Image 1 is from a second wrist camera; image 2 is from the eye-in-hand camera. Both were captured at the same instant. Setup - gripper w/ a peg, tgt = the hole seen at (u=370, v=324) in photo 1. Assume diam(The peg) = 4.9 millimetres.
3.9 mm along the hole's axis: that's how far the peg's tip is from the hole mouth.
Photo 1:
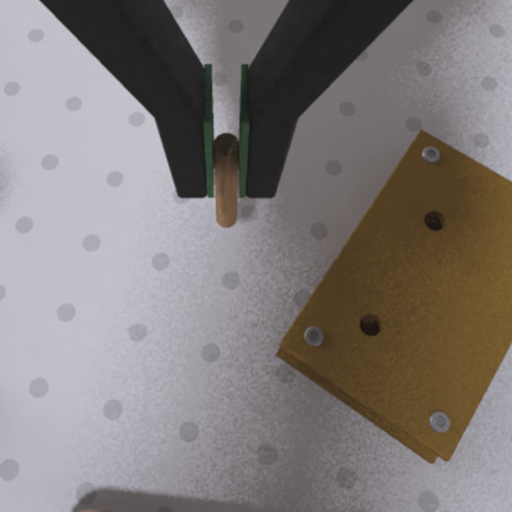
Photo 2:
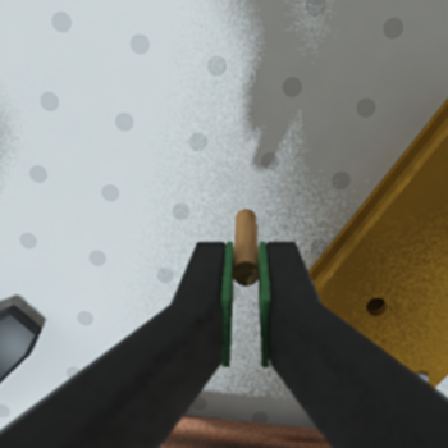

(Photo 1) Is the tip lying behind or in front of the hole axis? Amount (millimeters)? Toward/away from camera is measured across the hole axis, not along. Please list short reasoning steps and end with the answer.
Photo 1: tip at (226, 218), hole at (370, 324)
Photo 2: tip at (246, 219), hole at (376, 306)
Let g be the gap along the axis, d the offset away from photo 1's camera, and s the offset to the right in photo 1
s ≈ -38.3 mm
In photo 1 it looks -3.1 mm out along the axis: 0.27 g + 0.88 d + 0.39 s = -3.1
In photo 2 it looks -29.2 mm out along the axis: 0.46 g - 0.66 d + 0.6 s = -29.2
Solving: g = 4.0 mm, d = 12.2 mm
Answer: Behind, 12.2 mm
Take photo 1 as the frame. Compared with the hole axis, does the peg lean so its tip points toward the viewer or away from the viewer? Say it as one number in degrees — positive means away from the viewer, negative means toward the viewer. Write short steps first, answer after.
If it were straight, the peg would be seen about 20° from end-on
It's seen about 22° from end-on
Its rear end leans 22 - 20 = 2° away from the viewer, so its tip points toward the viewer
Answer: -2
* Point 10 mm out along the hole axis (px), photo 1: (379, 314)
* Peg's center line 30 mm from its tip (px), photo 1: (226, 159)
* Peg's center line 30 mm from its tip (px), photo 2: (246, 262)
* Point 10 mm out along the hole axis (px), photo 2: (383, 325)
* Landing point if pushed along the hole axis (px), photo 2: (246, 213)
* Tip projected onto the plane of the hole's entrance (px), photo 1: (226, 223)
